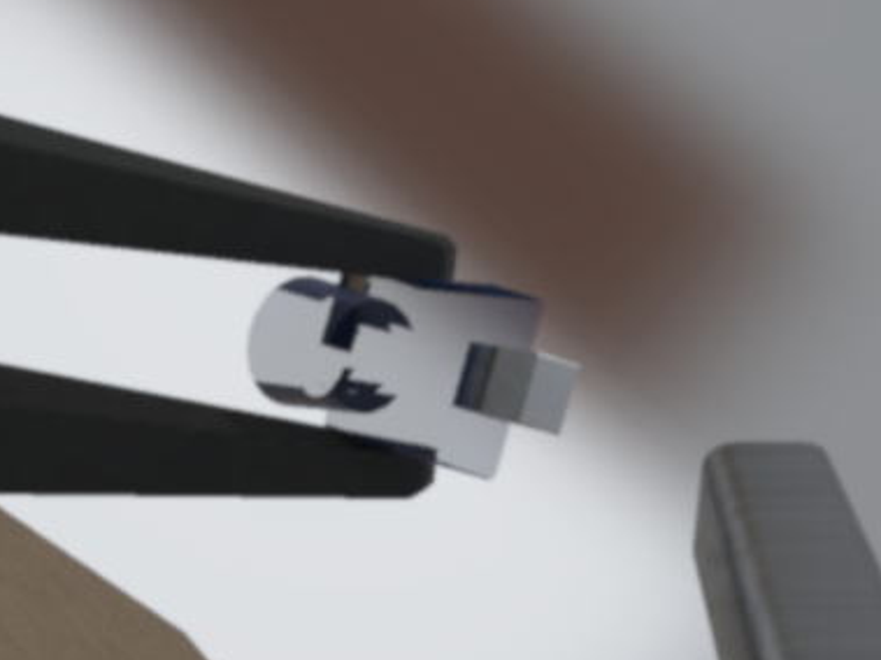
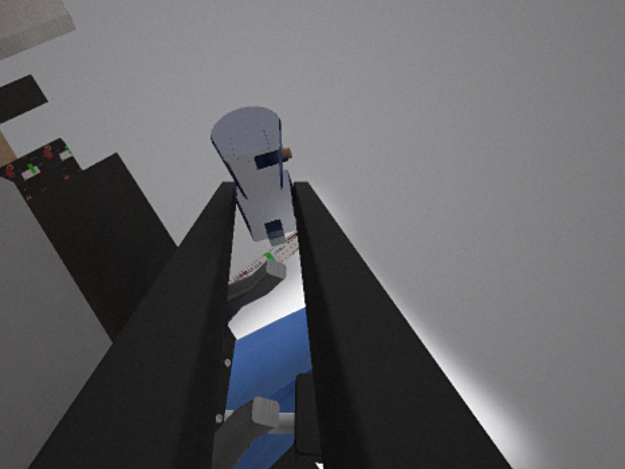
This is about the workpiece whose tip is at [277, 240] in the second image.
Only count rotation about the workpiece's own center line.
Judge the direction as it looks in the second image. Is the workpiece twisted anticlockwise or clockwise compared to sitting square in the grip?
Anticlockwise
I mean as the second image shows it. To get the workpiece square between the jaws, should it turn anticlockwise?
No
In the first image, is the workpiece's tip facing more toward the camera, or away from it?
Toward
